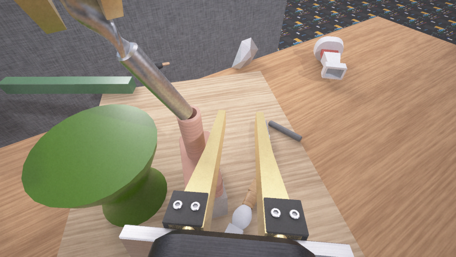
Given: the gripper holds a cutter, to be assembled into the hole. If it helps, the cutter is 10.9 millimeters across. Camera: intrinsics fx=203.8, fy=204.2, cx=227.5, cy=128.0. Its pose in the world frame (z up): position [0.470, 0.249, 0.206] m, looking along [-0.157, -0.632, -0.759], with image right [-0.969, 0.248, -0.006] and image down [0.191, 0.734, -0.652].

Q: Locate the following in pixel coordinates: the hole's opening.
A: [188, 113]

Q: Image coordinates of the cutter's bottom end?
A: [186, 113]

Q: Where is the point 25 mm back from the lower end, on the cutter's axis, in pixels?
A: [163, 90]

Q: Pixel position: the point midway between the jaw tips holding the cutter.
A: [77, 6]

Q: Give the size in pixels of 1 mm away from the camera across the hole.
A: 1.0

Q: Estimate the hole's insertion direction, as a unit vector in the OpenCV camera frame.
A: [0.01, 0.65, 0.76]

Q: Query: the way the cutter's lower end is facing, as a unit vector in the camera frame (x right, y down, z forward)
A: [0.32, 0.45, 0.83]

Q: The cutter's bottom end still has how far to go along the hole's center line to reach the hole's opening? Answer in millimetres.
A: 3.9 mm

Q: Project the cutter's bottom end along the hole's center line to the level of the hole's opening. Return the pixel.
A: [187, 117]

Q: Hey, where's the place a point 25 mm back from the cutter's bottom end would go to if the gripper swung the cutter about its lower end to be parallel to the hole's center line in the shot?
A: [178, 81]

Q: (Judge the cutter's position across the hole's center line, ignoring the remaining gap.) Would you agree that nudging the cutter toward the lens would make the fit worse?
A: Yes

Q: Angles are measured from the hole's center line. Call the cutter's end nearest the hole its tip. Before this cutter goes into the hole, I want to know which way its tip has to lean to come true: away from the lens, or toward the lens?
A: Toward the lens

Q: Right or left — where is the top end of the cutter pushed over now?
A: It is pushed over to the left.

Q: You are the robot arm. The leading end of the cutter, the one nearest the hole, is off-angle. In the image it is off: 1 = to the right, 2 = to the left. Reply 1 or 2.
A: 1

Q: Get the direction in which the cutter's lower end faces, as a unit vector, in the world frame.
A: [-0.35, -0.11, -0.93]

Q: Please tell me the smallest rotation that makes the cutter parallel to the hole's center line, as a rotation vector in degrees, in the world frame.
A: [7, -21, 0]
